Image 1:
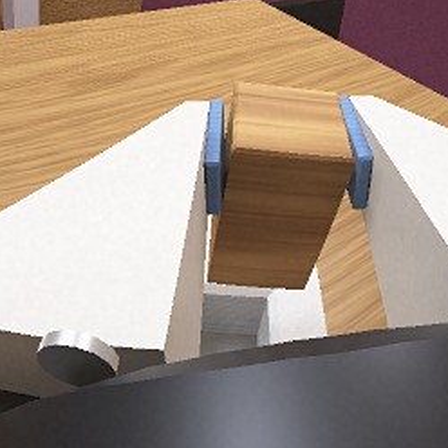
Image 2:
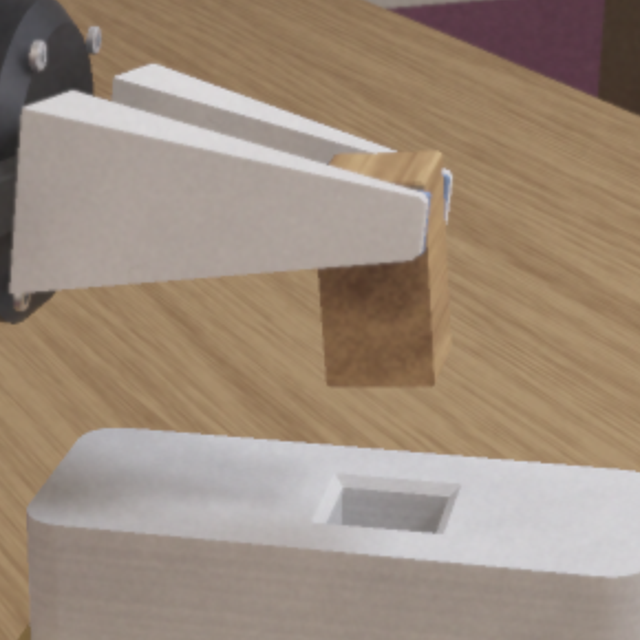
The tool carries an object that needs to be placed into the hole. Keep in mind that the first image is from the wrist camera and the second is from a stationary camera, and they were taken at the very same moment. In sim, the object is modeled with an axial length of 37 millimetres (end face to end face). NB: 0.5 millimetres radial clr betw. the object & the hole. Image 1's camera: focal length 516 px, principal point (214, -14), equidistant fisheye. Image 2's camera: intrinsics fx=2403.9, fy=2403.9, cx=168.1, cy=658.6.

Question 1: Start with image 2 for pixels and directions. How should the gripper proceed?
Tilt the object's top 5 degrees right, pivoting on its lower end. Shift the object 1 mm right and 2 mm away from the camera. Then push it straight in.
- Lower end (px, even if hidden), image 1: (255, 251)
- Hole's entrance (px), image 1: (228, 321)
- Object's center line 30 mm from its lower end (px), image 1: (284, 147)
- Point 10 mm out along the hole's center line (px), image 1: (233, 298)
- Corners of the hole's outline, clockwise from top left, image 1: (189, 287), (268, 293), (272, 356), (183, 351)
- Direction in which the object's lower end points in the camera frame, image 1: [-0.12, 0.91, 0.39]
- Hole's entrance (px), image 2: (387, 502)
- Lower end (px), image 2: (389, 368)
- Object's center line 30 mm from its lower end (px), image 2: (379, 204)
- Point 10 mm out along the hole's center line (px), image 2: (389, 452)
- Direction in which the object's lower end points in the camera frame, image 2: [0.10, 0.89, 0.45]
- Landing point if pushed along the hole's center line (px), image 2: (384, 507)
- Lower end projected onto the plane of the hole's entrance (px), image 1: (239, 322)
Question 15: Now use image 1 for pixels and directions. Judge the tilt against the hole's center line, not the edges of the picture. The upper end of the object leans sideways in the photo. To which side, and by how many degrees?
Right, 2°
